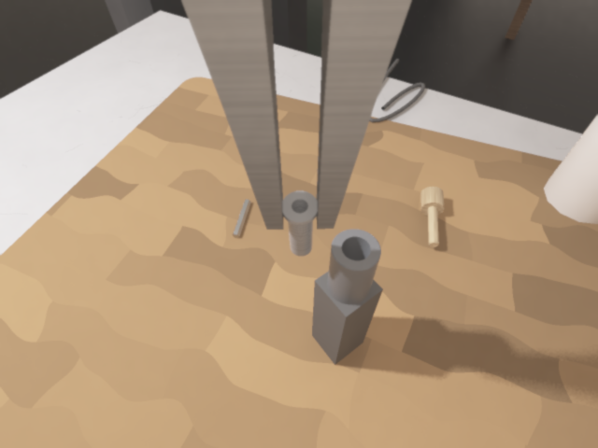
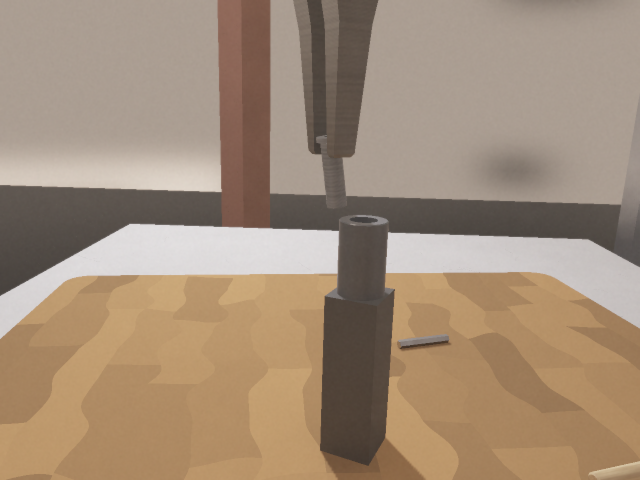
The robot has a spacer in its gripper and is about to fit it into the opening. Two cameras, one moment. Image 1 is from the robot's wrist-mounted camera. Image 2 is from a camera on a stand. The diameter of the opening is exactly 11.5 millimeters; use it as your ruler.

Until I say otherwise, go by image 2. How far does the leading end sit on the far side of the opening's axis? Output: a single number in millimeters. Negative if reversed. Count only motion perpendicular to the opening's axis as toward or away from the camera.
+19
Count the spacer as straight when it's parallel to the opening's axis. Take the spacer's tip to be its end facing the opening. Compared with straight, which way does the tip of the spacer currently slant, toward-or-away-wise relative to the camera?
Away from the camera
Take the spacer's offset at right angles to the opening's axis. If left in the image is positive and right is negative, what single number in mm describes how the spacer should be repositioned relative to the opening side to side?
-11 mm
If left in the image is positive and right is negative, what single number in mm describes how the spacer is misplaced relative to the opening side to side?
+11 mm
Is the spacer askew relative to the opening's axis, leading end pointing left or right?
right
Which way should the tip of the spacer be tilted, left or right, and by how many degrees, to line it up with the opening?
Left, 7 degrees
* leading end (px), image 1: x=301, y=246
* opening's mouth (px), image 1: x=356, y=248
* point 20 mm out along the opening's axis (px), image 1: x=362, y=217
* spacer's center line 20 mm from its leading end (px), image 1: x=300, y=221
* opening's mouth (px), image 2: x=363, y=219
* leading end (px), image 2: x=337, y=206
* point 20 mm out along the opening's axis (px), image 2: x=366, y=169
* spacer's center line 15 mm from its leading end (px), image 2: x=333, y=171
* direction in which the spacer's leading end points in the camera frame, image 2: [0.11, 0.95, 0.30]
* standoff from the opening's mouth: 2 mm
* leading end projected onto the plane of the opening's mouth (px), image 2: x=336, y=210
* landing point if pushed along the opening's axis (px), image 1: x=301, y=248
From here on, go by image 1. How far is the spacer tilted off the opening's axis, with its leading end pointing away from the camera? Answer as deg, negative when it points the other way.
+8
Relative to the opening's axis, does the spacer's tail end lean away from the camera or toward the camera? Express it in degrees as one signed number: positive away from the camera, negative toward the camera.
-8
